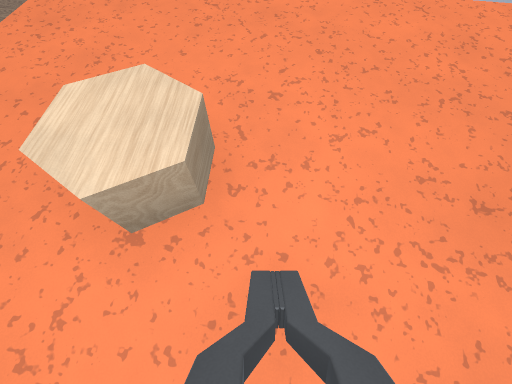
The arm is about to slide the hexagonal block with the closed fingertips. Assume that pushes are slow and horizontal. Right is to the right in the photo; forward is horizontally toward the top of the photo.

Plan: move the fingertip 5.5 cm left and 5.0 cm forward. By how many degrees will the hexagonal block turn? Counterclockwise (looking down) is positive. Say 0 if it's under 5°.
0
